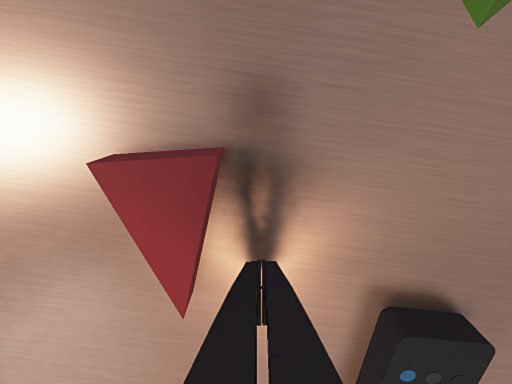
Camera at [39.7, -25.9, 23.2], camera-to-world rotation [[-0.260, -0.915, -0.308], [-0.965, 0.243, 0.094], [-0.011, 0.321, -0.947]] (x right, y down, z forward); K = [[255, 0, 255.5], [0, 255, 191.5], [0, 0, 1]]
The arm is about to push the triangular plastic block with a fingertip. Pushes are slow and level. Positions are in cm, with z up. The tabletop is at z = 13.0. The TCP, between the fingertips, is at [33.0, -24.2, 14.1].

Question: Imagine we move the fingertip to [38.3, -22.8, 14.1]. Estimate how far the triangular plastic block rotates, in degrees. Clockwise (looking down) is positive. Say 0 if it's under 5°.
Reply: -24

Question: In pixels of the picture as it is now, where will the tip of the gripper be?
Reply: [188, 166]
